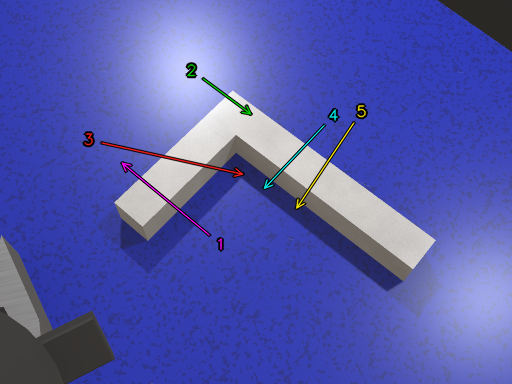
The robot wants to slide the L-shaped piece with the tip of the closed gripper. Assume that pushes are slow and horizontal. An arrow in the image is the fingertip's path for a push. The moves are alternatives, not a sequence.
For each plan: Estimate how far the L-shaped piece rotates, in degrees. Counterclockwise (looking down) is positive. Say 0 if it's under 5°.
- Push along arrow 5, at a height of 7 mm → -31
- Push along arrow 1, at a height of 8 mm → -26
